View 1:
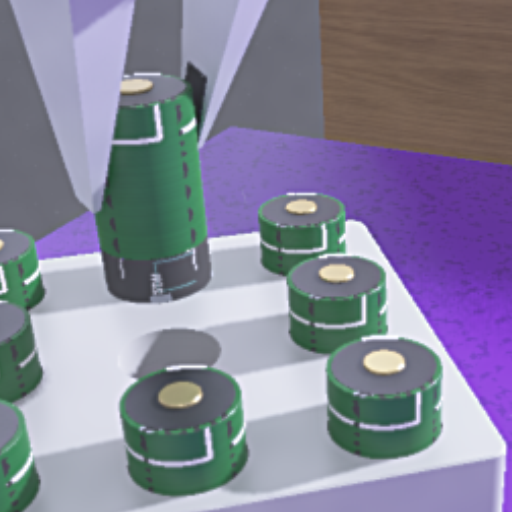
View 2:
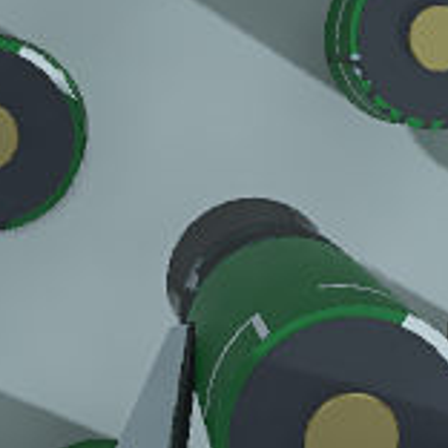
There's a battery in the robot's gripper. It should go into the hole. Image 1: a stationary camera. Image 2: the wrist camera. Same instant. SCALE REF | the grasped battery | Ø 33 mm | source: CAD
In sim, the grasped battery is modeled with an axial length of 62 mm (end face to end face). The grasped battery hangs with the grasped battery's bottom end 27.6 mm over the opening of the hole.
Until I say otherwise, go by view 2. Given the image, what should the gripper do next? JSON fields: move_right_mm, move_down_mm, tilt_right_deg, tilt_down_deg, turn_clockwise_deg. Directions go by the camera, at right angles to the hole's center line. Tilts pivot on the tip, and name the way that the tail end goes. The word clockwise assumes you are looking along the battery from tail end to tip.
{"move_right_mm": -0.1, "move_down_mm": 0.0, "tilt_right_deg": 0, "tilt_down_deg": 0, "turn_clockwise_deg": 0}
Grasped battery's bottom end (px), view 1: (159, 279)
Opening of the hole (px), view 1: (169, 354)
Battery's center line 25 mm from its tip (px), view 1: (149, 206)
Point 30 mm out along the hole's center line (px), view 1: (158, 272)
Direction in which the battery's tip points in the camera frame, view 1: [0.03, 0.87, 0.49]
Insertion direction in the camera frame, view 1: [0.03, 0.87, 0.50]
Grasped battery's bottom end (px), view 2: (273, 314)
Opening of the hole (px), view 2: (251, 281)
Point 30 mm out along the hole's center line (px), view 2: (275, 318)
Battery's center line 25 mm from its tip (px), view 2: (298, 354)
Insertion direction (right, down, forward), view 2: [-0.20, -0.18, 0.96]
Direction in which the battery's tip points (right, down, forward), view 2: [-0.20, -0.18, 0.96]
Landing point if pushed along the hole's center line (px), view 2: (252, 281)
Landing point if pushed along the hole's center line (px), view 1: (169, 354)
